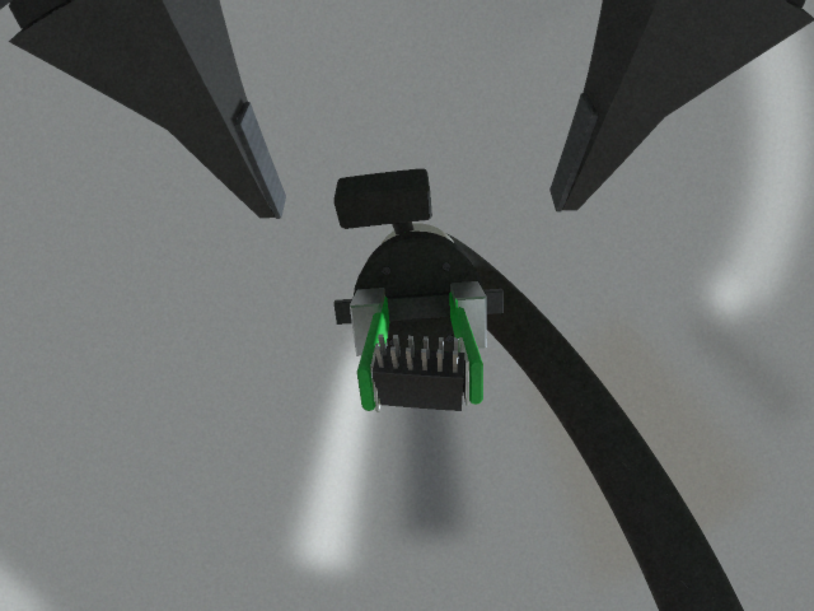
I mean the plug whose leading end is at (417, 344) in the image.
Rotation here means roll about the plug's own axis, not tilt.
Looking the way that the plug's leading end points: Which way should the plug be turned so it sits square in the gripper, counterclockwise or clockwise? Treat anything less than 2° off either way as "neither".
Clockwise
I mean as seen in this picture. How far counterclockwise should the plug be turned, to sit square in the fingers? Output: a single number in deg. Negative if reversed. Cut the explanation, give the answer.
9
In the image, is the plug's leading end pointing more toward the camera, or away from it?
Toward
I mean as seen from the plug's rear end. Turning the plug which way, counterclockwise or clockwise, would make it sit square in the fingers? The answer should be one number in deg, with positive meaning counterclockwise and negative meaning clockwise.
-9
